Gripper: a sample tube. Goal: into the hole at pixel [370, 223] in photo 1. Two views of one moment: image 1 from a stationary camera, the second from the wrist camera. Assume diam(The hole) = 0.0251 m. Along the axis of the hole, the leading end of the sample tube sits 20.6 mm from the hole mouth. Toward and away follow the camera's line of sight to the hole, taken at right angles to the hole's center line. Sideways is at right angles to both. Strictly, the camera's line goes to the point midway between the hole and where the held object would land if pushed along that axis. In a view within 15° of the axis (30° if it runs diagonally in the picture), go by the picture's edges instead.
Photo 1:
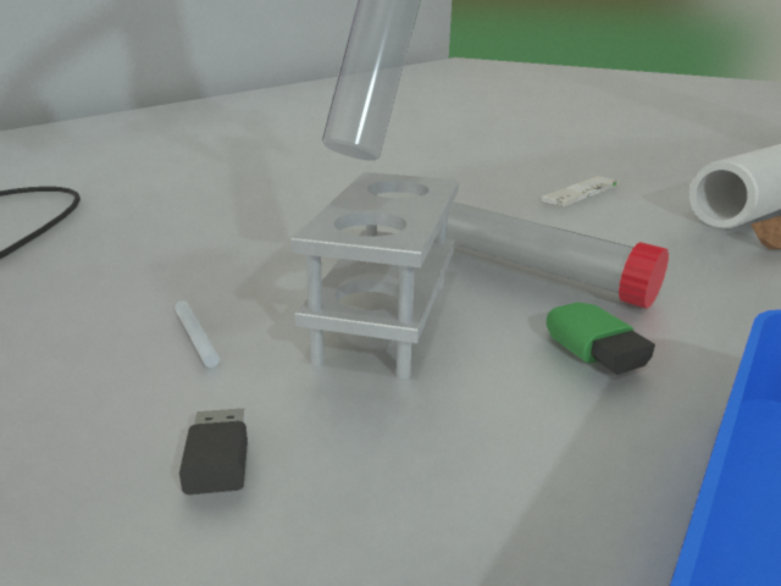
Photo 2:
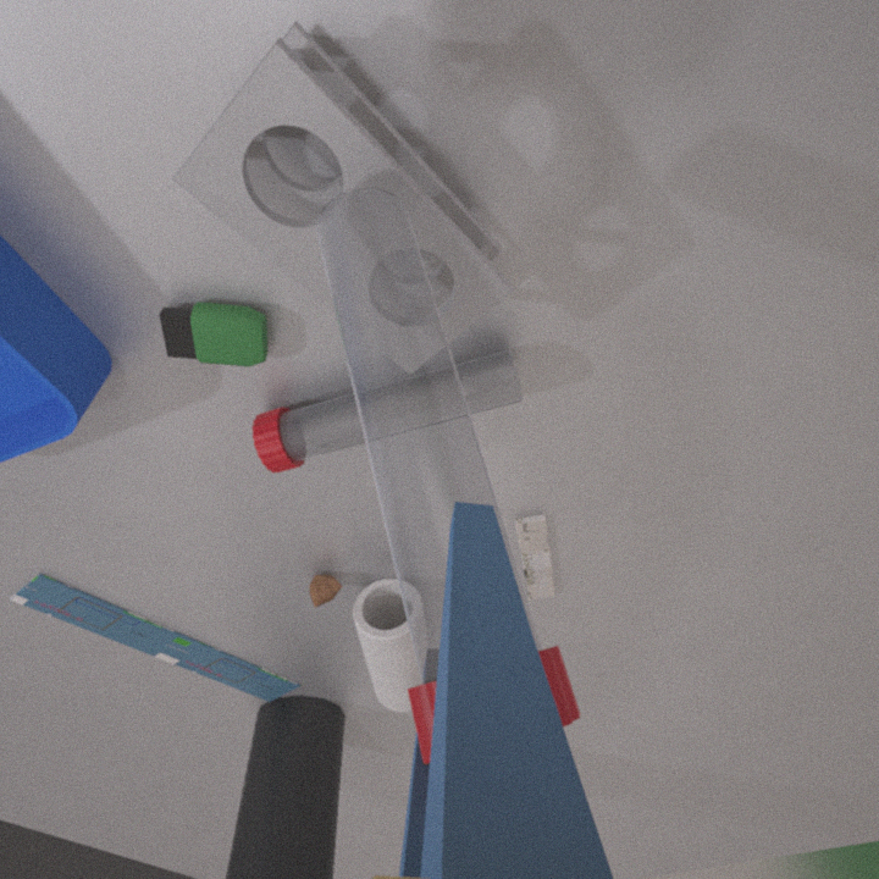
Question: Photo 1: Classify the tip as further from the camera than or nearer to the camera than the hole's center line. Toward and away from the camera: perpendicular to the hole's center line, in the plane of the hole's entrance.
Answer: further
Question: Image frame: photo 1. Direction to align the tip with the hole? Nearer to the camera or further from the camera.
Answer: nearer
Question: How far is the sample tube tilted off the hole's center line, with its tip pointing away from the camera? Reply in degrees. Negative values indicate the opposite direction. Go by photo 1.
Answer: -25
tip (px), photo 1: (350, 151)
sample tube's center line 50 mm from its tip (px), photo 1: (386, 14)
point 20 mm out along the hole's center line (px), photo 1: (370, 165)
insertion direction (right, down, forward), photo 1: [-0.02, 0.90, 0.44]
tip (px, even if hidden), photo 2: (361, 221)
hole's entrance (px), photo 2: (293, 179)
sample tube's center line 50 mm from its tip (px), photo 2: (413, 411)
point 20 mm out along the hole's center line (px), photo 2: (281, 209)
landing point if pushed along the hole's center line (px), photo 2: (366, 189)
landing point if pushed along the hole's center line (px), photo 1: (350, 207)
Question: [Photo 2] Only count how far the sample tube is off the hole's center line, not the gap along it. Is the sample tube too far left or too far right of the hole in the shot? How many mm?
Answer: Right, 17.9 mm
